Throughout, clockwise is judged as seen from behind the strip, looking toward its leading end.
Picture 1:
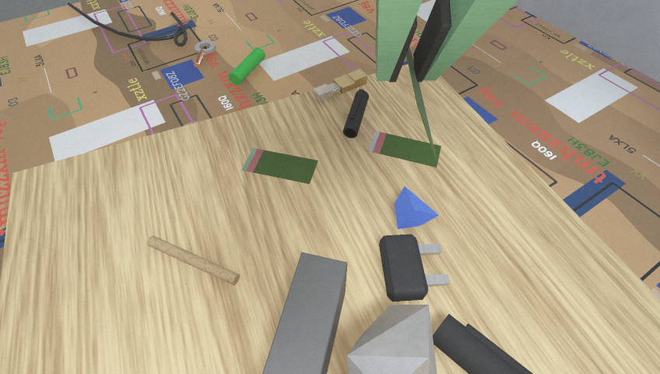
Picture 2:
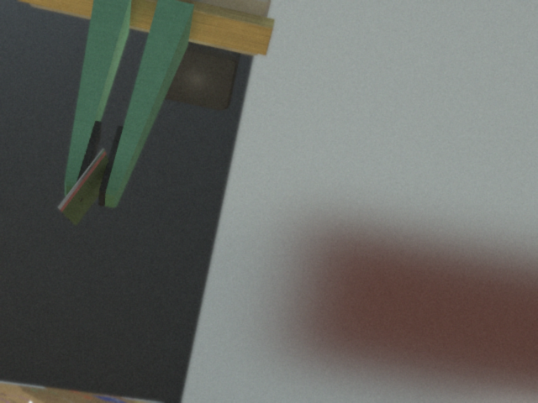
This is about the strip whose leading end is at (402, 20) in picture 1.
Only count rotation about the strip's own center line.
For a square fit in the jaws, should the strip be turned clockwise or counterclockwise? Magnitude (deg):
Clockwise, 24 deg
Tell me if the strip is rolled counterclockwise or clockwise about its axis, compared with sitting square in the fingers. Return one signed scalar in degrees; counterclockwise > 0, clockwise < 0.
24
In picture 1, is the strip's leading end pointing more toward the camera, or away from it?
Away
